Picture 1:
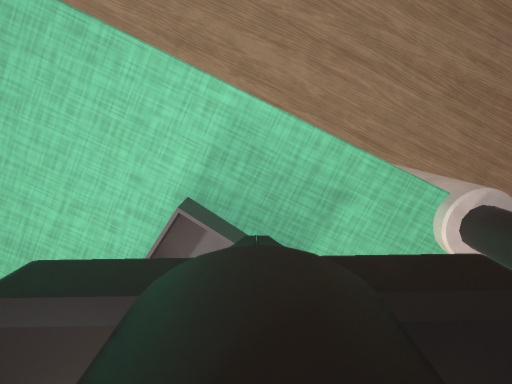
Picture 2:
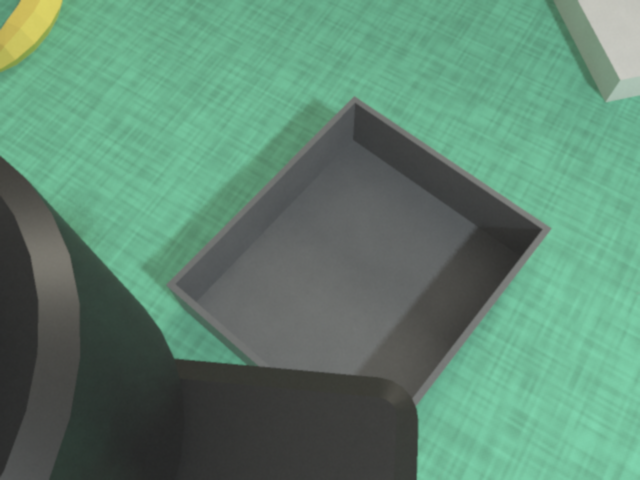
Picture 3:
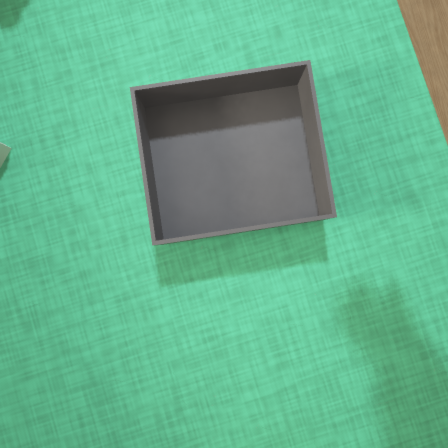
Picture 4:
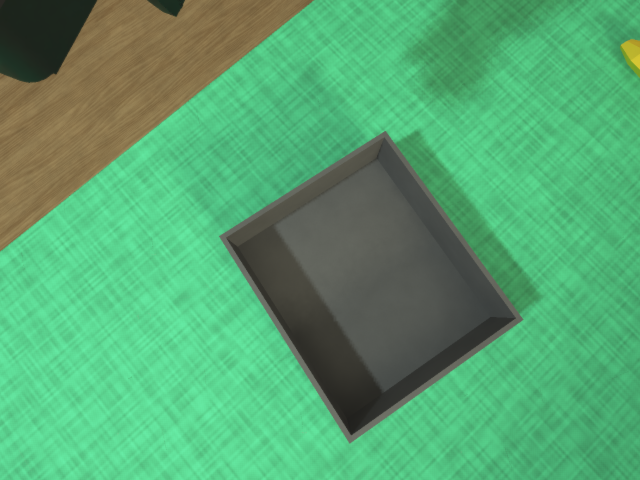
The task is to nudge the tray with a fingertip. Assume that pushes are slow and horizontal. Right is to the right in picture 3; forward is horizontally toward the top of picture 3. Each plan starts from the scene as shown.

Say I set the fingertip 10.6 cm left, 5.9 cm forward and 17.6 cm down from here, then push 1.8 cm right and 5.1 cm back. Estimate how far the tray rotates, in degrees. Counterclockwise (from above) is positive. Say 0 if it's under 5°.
-18

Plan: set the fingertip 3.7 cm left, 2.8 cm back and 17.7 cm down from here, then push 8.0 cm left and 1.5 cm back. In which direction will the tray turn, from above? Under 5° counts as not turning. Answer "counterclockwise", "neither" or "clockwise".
neither

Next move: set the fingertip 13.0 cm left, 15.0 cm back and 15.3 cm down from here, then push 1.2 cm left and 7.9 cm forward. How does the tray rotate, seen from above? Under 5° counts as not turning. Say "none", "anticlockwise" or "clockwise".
none

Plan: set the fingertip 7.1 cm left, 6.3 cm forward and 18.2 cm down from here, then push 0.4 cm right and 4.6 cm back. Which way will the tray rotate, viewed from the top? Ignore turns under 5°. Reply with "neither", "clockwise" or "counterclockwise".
clockwise

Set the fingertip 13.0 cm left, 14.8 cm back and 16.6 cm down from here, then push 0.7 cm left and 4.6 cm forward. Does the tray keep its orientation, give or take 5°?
Yes.

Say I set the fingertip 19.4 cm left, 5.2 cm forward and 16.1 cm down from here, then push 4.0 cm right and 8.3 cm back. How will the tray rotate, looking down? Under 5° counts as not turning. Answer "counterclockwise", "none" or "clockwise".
none

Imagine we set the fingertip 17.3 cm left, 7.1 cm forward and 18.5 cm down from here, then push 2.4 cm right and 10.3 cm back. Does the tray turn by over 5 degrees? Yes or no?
No

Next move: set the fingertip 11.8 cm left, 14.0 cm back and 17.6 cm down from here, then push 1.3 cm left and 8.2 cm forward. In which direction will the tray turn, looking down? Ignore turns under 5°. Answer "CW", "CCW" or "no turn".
CCW

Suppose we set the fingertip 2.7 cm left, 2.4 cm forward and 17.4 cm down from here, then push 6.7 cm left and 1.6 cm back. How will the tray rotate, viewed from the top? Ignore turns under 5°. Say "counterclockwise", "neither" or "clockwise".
counterclockwise

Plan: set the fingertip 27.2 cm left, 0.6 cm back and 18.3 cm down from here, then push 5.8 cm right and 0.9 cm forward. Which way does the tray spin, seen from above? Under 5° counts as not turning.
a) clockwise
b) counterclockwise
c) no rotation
a
